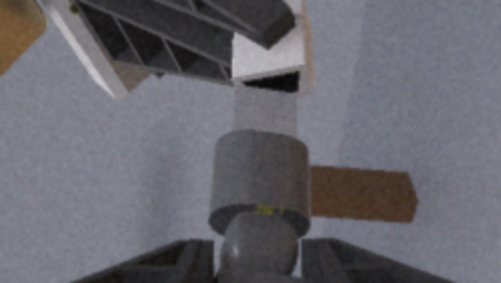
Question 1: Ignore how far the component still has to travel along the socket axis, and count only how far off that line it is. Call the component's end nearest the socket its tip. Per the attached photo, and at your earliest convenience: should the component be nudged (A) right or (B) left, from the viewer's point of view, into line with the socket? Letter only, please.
A
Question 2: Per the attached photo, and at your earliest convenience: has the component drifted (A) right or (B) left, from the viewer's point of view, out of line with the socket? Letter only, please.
B
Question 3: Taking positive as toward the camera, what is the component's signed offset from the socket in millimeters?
+6.4 mm
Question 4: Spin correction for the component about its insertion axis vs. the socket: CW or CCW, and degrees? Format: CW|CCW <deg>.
CCW 27
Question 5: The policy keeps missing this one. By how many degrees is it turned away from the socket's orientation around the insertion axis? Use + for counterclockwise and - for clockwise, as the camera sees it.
-27°
